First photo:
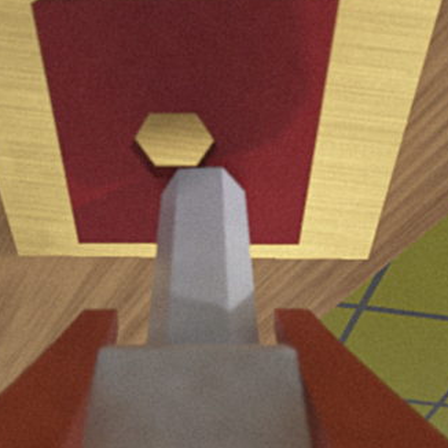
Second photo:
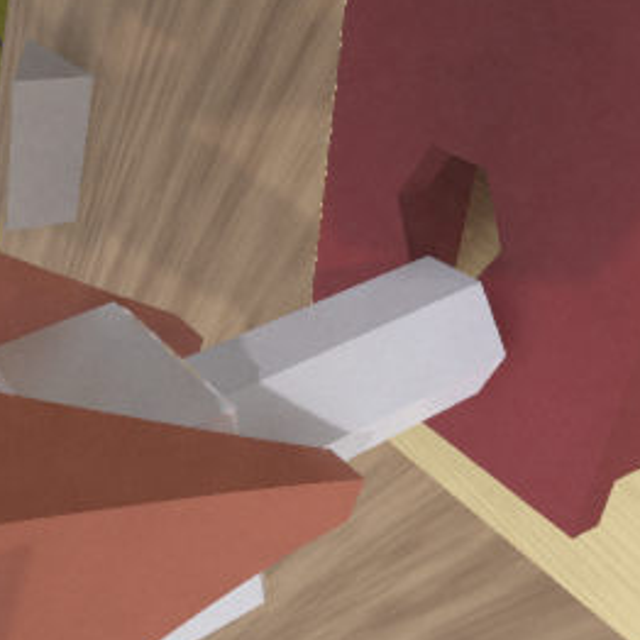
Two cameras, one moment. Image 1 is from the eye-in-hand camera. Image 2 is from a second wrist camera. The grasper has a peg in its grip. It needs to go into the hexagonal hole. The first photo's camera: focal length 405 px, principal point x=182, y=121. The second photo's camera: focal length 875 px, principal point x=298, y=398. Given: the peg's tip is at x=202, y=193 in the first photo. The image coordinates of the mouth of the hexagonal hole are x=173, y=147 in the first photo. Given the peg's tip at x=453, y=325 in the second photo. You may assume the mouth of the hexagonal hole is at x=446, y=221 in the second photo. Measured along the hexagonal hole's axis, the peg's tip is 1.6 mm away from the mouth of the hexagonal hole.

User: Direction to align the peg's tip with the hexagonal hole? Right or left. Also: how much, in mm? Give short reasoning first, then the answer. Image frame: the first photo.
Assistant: Leading end at x=202, y=193, hexagonal hole at x=173, y=147
Gap along the axis ≈ 1.6 mm
Pushed straight in, it lands at x=202, y=188
Its miss has a component of 30.1 px right
Scale that way ≈ 4.94 px/mm
Offset = 30.1 / 4.94 = 6.1 mm
Answer: left, 6.1 mm
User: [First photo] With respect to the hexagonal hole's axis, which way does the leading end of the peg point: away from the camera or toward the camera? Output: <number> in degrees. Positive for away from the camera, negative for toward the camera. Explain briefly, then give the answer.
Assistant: If it were straight, the peg would be seen about 39° from end-on
It's seen about 49° from end-on
Its back end leans 49 - 39 = 10° away from the camera, so its leading end points toward the camera
Answer: -10
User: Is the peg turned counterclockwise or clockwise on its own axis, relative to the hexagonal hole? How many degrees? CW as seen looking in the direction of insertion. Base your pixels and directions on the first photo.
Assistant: counterclockwise, 4°
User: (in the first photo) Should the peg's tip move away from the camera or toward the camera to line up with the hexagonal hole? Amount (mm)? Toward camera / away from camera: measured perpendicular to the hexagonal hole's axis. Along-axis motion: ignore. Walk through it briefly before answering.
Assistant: The first photo: leading end at x=202, y=193, hexagonal hole at x=173, y=147
The second photo: leading end at x=453, y=325, hexagonal hole at x=446, y=221
Let g be the gap along the axis, d the offset away from the first photo's camera, and s the offset to the right in the first photo
s ≈ 6.1 mm
In the first photo it looks 8.8 mm out along the axis: 0.54 g + 0.84 d - 0.06 s = 8.8
In the second photo it looks 11.7 mm across the axis (down is positive): 0.85 d + 0.52 s = 11.7
Solving: g = 1.4 mm, d = 10.0 mm
Answer: toward, 10.0 mm
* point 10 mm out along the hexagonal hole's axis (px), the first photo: x=170, y=178
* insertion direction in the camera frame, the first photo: [0.03, -0.48, 0.87]
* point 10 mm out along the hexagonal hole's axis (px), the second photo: x=378, y=235
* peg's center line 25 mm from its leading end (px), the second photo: x=270, y=410
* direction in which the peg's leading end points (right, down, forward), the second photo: [0.83, -0.39, 0.40]
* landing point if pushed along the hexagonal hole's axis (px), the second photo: x=463, y=322
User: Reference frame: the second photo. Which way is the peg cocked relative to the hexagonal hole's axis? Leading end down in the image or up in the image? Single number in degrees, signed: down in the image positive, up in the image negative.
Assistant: -8
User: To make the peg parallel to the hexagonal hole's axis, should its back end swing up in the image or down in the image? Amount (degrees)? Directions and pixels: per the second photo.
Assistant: up, 8°
